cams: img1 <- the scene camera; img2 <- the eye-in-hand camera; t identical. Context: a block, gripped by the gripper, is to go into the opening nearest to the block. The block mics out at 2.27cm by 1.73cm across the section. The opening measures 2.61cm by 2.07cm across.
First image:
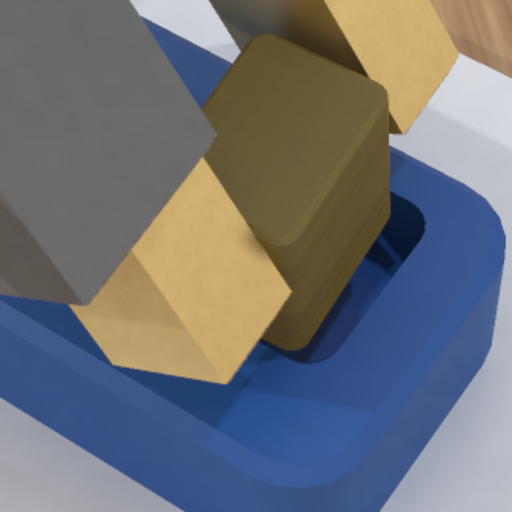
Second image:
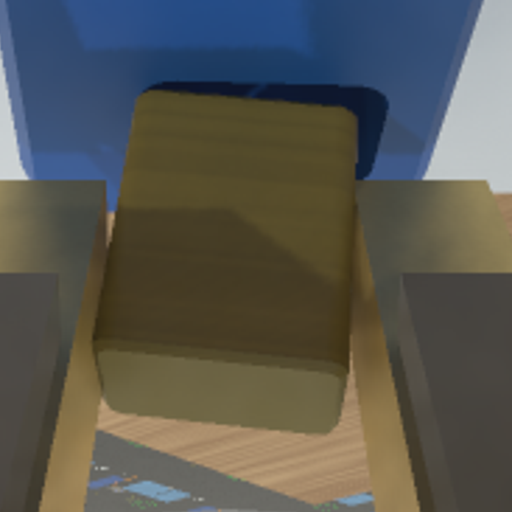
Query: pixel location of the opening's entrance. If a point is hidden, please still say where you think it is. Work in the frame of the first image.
x=304, y=252
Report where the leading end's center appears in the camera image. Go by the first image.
x=285, y=250
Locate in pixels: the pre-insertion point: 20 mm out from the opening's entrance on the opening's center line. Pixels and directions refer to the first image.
x=305, y=153
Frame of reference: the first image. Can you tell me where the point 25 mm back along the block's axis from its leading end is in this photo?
x=273, y=140
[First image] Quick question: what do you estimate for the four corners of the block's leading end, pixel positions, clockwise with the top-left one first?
x=273, y=154, x=389, y=210, x=297, y=352, x=179, y=291
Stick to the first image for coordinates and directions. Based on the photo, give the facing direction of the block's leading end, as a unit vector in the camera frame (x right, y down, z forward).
[0.10, 0.51, 0.85]
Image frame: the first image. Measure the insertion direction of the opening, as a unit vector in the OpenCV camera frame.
[0.05, 0.58, 0.81]
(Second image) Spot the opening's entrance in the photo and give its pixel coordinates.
x=260, y=136
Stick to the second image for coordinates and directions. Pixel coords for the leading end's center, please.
x=245, y=138
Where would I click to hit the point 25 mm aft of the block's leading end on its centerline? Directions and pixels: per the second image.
x=220, y=378
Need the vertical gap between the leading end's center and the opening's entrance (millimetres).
1 mm
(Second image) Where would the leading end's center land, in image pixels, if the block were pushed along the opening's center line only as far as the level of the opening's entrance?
x=245, y=128
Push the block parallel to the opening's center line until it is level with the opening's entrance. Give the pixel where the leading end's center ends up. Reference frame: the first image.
x=285, y=256
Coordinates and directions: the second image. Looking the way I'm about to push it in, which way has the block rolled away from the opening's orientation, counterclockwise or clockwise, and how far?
Counterclockwise, 2°.
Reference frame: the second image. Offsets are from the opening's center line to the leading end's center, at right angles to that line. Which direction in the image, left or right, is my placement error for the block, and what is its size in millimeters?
Left, 2 mm
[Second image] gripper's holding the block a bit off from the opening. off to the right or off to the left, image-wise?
to the left
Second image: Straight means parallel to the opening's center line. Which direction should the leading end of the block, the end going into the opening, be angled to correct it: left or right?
left
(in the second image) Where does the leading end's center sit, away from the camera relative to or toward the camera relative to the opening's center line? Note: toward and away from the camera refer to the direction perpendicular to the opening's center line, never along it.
Toward
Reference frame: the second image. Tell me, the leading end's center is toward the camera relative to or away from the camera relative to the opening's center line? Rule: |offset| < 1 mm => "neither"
Toward
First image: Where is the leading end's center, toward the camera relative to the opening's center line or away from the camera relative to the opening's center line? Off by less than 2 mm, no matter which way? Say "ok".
ok
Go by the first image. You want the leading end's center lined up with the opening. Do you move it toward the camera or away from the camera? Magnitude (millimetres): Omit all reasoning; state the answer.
Away, 1 mm
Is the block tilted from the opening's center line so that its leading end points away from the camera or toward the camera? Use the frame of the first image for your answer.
Away
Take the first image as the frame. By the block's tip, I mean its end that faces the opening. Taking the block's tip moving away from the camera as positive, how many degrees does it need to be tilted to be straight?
-5°
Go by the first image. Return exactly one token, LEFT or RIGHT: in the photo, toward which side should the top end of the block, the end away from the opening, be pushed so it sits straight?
RIGHT
